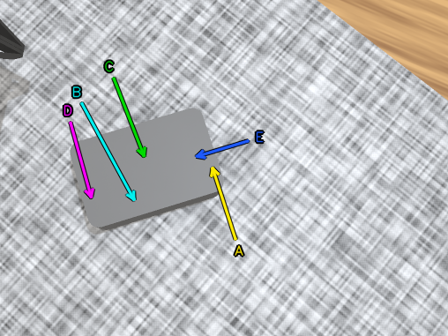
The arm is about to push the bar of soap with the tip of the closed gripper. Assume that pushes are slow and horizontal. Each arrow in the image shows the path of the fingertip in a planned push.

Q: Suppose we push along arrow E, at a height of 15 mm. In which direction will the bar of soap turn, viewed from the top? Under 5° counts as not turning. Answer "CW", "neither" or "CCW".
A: neither
